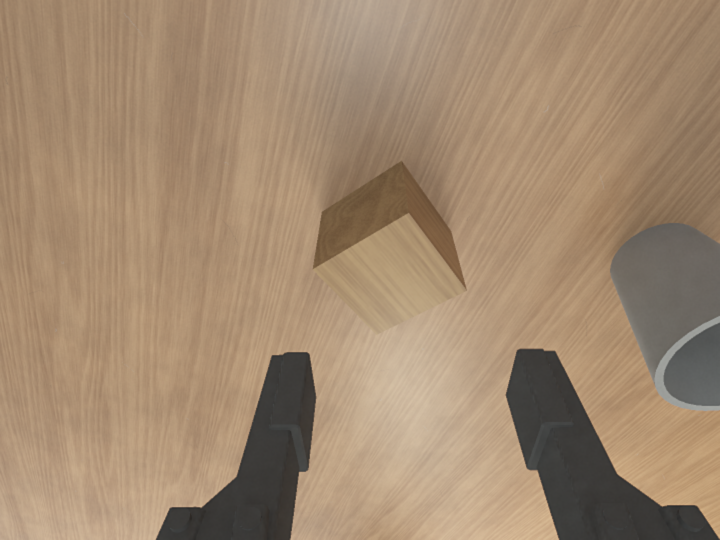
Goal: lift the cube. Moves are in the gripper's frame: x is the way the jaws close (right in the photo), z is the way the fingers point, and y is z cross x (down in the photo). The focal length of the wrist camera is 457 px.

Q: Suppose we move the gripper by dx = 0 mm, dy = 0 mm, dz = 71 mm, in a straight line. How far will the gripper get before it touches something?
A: About 62 mm

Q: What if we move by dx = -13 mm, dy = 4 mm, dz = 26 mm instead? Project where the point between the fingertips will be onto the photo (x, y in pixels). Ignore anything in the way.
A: (369, 325)

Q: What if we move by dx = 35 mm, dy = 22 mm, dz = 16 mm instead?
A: (503, 378)

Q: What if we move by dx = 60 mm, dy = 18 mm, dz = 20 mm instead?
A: (571, 360)

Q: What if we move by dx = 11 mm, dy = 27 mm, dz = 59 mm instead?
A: (424, 308)

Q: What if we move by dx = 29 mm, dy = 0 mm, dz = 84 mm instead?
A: (461, 224)

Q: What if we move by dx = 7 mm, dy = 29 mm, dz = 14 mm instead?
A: (424, 393)

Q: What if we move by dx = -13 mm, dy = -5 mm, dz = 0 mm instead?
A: (368, 363)

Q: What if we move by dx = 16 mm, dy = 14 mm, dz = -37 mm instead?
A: (483, 522)
